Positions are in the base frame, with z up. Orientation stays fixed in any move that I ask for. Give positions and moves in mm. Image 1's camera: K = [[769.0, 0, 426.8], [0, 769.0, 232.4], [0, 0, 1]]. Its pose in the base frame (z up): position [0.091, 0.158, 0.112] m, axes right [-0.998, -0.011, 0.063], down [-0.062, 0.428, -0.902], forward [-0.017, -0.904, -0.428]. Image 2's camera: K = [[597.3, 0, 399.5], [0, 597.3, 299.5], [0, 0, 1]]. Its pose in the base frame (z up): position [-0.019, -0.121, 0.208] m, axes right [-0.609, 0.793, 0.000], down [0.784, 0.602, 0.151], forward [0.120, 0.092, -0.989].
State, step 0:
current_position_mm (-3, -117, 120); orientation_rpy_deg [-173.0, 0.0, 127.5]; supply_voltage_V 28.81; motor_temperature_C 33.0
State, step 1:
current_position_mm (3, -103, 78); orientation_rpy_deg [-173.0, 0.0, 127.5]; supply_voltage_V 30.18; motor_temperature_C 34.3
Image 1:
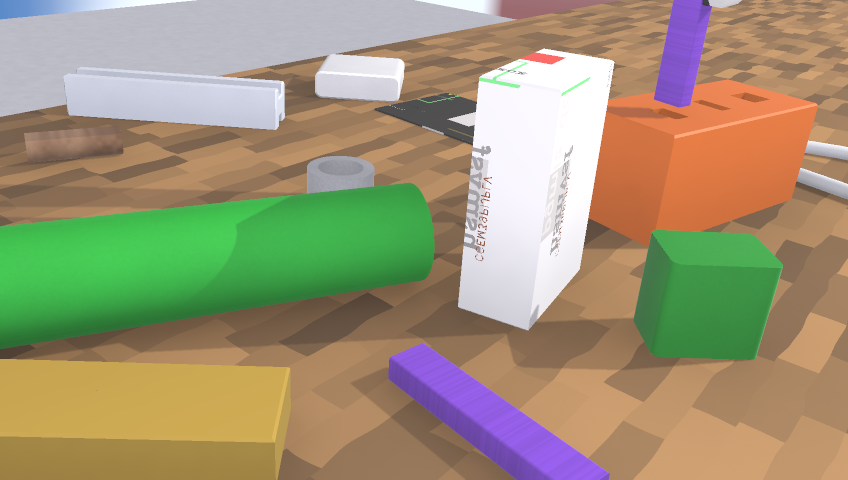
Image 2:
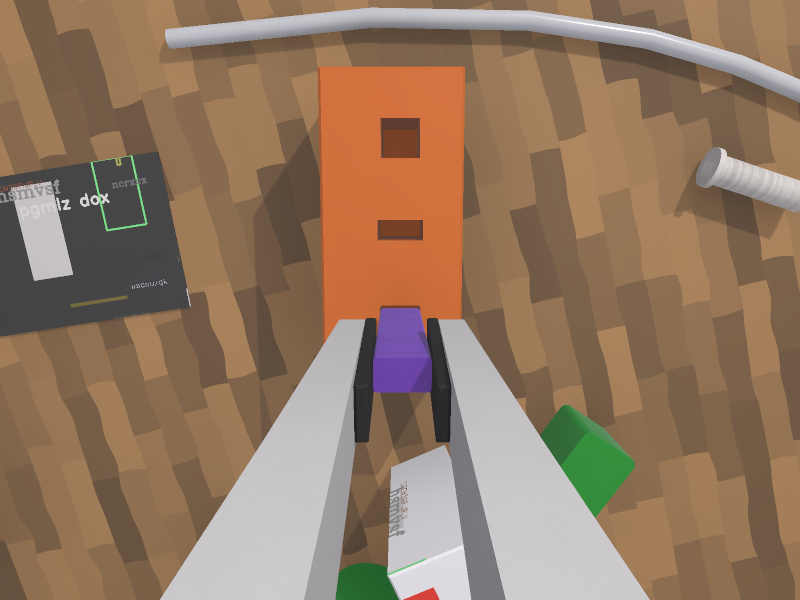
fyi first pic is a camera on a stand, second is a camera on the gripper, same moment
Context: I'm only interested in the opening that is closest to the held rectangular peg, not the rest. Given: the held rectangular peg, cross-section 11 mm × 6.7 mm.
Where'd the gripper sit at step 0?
(-3, -117, 120)
